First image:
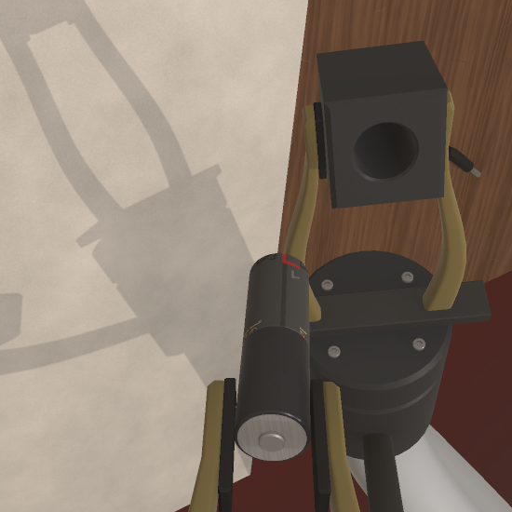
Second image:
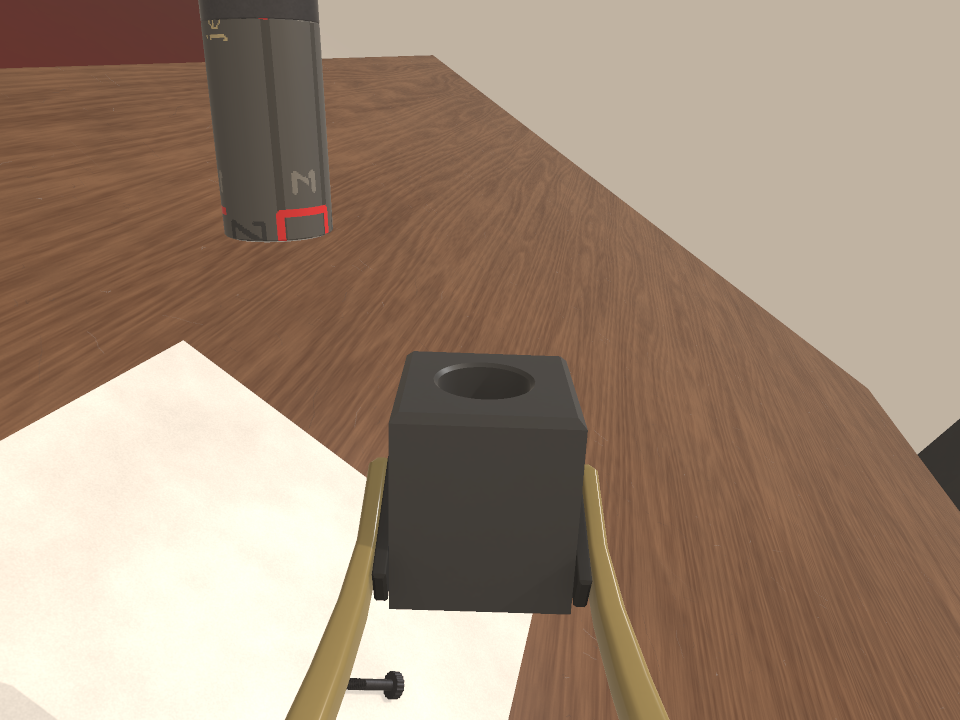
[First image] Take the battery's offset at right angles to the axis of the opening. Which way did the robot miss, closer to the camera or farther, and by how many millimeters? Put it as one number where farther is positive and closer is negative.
+14.3 mm

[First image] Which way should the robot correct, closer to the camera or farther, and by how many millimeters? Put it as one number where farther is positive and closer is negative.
-14.3 mm

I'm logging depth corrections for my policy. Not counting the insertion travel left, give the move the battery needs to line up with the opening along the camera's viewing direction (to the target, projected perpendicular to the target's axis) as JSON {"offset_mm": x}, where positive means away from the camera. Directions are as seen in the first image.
{"offset_mm": -14.3}

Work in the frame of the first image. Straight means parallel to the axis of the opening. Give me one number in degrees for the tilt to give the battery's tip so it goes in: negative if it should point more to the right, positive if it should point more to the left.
+2°

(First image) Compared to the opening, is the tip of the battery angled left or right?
Right.

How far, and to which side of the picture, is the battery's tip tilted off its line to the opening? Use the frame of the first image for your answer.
2° to the right

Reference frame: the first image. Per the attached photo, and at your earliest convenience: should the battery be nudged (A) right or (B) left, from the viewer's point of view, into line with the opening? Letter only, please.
A
